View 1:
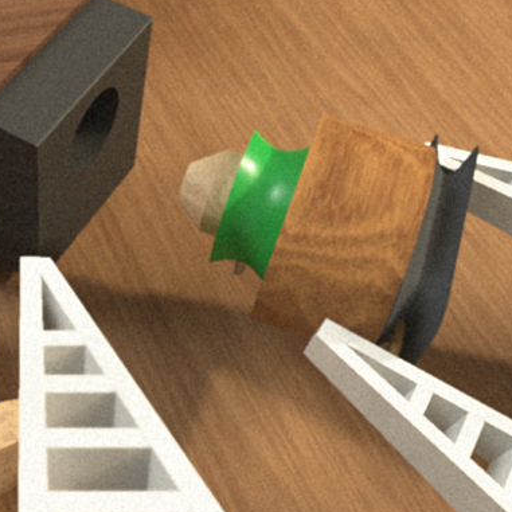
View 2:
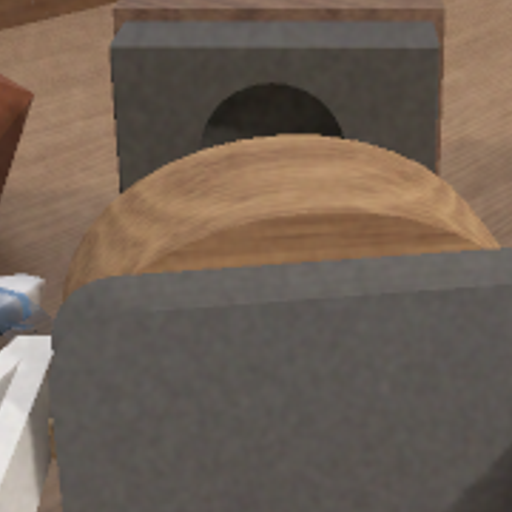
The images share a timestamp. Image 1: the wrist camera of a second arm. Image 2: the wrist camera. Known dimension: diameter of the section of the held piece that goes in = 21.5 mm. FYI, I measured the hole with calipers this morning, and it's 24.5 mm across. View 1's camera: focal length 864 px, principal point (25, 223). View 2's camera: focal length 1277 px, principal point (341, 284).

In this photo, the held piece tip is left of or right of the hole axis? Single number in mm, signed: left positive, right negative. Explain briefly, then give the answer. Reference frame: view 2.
Leading end at (260, 225), hole at (273, 154)
Gap along the axis ≈ 27.5 mm
Pushed straight in, it lands at (270, 163)
Its miss has a component of 1.6 px left
Scale that way ≈ 5.96 px/mm
Offset = 1.6 / 5.96 = 0.3 mm
Final answer: +0.3

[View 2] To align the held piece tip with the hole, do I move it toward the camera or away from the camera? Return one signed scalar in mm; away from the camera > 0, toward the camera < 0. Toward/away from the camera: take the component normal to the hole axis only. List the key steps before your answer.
View 2: leading end at (260, 225), hole at (273, 154)
View 1: leading end at (185, 181), hole at (94, 130)
Let g be the gap along the axis, d the offset away from view 2's camera, and s the offset to the right in view 2
s ≈ -0.3 mm
In view 2 it looks 10.7 mm out along the axis: 0.33 g + 0.94 d = 10.7
In view 1 it looks 26.3 mm out along the axis: 0.94 g + 0.22 d + 0.25 s = 26.3
Solving: g = 27.7 mm, d = 1.7 mm
Final answer: -1.7

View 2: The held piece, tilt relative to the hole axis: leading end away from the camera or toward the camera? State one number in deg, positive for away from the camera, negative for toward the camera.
+2

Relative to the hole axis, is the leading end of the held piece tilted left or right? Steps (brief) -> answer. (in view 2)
Leading end at (260, 225)
50 mm back along its center line: (313, 385)
If it were straight, that would be at (234, 390)
The difference has a component of 76.8 px right
At about 8.8 px/mm, that's 76.8 / 8.8 = 8.7 mm
Its tail end leans asin(8.7 / 50) = 10° that way, so its leading end points left
Final answer: Left
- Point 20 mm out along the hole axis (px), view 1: (160, 162)
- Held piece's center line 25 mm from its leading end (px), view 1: (282, 213)
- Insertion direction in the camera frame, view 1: [-0.82, -0.45, 0.35]
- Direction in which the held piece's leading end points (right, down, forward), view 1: [-0.91, -0.32, 0.27]
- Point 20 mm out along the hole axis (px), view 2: (266, 196)
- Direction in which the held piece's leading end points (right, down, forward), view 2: [-0.18, -0.41, 0.90]
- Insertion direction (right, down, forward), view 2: [0.00, -0.42, 0.91]
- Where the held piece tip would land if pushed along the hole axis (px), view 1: (92, 136)
